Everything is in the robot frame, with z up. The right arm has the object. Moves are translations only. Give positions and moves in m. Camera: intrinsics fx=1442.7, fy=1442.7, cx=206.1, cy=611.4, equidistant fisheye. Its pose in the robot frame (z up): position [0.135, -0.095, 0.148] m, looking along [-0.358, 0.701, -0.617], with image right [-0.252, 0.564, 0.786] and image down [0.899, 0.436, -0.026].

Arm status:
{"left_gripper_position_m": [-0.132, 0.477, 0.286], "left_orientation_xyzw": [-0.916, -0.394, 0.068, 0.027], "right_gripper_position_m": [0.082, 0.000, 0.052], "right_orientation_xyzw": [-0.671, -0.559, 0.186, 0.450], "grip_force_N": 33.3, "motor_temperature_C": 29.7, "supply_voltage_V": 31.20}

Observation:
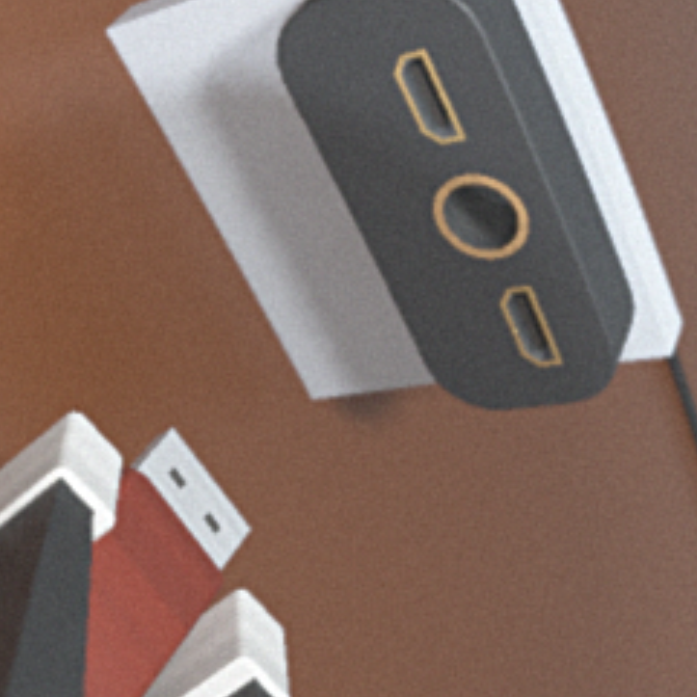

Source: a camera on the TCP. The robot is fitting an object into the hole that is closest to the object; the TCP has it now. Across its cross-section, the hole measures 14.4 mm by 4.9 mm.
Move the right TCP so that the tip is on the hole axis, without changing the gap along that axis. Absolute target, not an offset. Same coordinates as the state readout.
[0.082, 0.000, 0.048]
